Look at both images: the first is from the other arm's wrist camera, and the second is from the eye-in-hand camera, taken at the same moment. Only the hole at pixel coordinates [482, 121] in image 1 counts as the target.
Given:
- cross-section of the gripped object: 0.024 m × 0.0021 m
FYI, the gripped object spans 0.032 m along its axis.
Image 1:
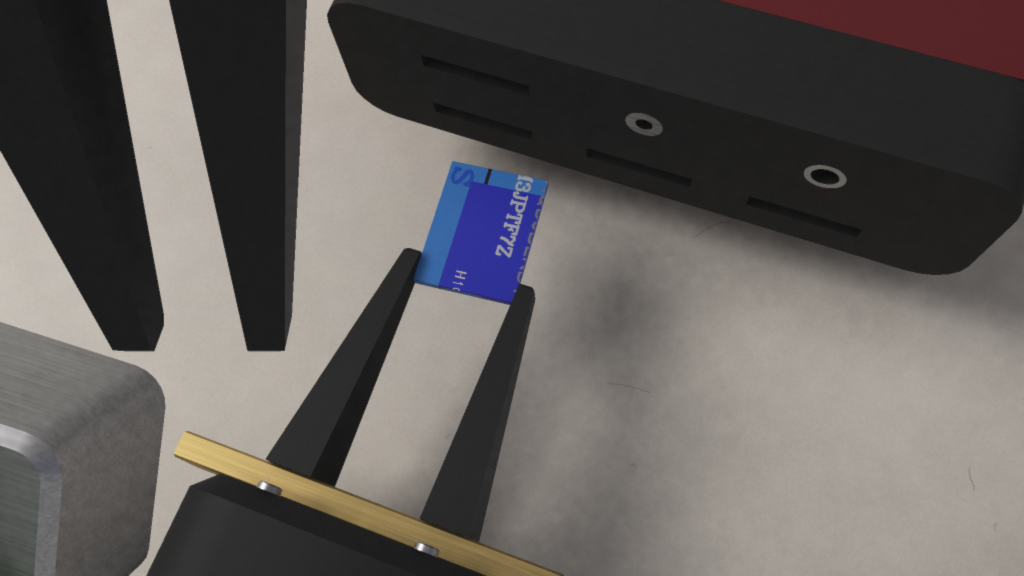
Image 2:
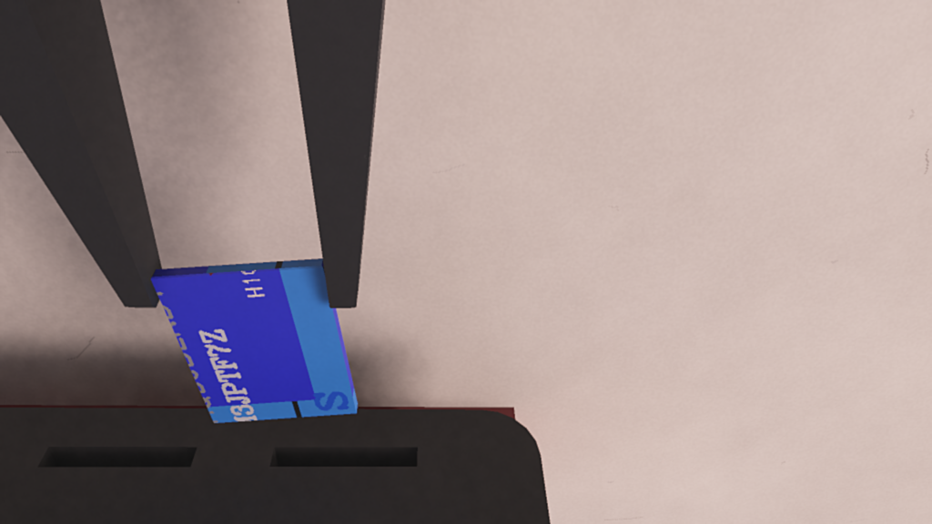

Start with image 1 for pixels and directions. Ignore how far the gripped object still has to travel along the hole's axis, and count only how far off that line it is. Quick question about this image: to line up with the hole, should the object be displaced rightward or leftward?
It should be displaced leftward.
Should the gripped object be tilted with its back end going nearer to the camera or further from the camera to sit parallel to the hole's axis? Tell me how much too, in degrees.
1.4° further
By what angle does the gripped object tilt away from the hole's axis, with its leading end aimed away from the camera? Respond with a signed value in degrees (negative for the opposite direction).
1.4
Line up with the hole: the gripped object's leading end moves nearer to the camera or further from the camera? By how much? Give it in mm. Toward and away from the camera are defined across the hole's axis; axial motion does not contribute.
2 mm further
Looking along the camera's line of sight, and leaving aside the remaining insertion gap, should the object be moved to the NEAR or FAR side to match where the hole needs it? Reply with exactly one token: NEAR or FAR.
FAR
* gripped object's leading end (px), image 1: [500, 172]
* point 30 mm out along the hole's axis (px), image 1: [437, 226]
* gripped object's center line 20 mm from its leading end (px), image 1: [477, 246]
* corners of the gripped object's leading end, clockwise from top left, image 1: [452, 160], [548, 180], [548, 184], [453, 164]
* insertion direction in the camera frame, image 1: [0.35, -0.88, 0.32]
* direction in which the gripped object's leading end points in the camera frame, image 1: [0.26, -0.91, 0.33]
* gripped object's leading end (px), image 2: [286, 413]
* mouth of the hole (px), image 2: [345, 456]
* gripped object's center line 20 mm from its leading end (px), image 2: [258, 329]
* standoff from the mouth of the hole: 12 mm
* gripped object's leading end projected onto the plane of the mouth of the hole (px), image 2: [294, 456]
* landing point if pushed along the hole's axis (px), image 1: [517, 132]
